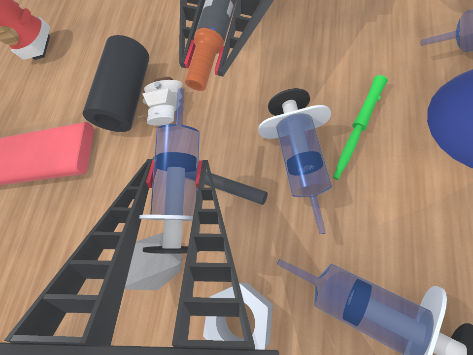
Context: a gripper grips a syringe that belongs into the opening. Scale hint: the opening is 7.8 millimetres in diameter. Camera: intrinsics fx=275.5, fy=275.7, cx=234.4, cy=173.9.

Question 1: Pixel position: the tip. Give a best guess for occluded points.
(180, 89)

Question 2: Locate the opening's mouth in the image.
(195, 85)

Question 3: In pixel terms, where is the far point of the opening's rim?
(194, 88)

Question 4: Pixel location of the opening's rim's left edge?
(188, 82)

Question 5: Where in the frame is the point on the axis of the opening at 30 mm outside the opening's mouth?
(179, 136)

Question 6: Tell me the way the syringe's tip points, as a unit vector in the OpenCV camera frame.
[0.02, -0.98, 0.19]

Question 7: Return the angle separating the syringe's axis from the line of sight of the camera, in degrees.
62.9

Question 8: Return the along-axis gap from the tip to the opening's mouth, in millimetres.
3.8

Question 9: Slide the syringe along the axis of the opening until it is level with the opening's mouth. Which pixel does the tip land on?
(182, 83)

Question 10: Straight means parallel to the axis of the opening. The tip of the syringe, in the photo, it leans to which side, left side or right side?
left

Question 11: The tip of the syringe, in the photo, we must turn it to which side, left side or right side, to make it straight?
right

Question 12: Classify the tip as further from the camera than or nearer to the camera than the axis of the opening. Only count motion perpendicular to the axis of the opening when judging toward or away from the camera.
further

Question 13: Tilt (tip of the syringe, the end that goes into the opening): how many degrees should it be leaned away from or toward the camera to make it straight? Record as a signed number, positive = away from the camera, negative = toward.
-4.4°

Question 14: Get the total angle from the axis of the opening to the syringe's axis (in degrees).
13.6
